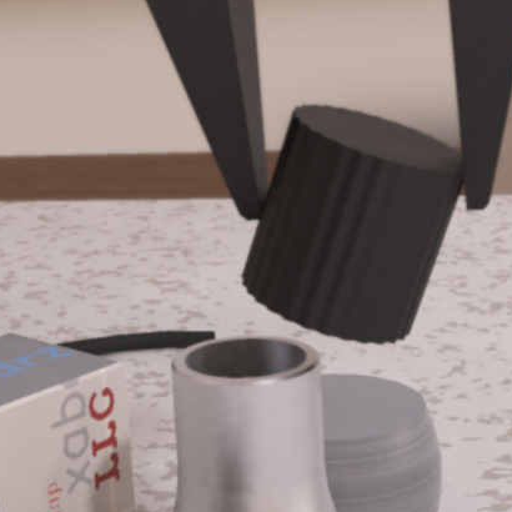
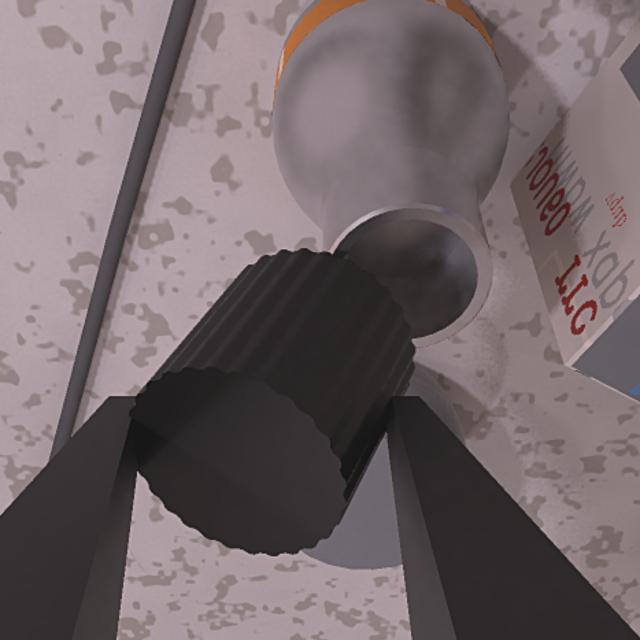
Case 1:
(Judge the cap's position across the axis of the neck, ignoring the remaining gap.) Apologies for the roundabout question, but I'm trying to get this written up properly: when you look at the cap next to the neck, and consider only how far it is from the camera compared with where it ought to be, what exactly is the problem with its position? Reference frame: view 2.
It's too far from the camera
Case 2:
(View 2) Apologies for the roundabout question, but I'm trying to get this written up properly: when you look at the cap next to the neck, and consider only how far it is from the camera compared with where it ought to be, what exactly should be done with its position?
Move it closer to the camera
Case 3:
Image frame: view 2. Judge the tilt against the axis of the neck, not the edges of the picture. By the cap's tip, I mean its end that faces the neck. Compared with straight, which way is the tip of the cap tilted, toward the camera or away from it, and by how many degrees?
Away from the camera, 3°
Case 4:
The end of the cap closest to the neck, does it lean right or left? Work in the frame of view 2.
It leans right.
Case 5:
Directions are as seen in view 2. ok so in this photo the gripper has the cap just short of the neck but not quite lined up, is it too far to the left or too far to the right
too far to the left
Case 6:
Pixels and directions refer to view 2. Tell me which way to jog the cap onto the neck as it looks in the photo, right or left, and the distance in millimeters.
Right, 12.4 millimeters
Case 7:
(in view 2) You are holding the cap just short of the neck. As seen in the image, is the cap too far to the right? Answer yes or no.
No
